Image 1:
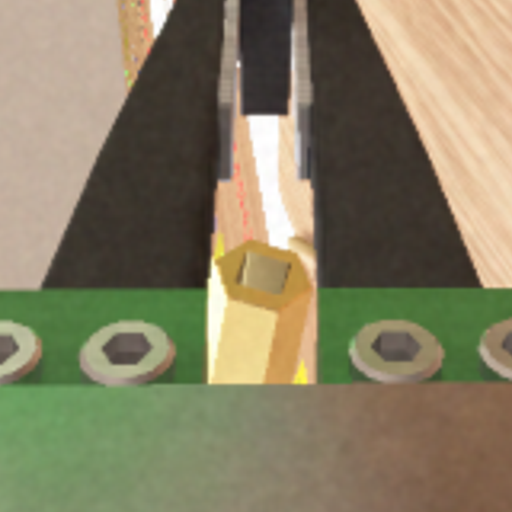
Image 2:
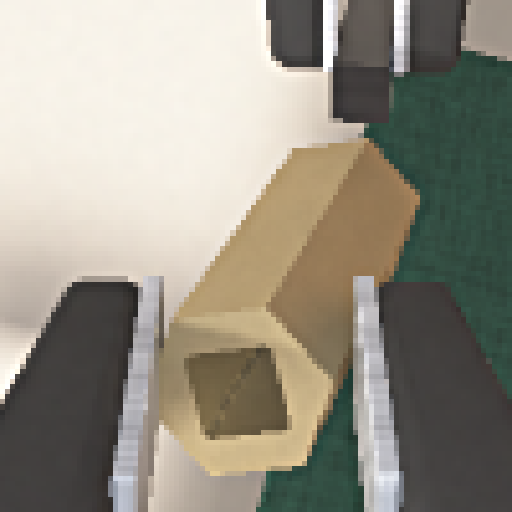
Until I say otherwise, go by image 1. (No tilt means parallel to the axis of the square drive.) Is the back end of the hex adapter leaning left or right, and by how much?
Left, 8°
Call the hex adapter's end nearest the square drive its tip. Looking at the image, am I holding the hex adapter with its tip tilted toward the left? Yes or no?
No
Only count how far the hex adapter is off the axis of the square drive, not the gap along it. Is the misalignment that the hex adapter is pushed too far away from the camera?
Yes
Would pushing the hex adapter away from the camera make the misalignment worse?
Yes
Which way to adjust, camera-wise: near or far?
Near.
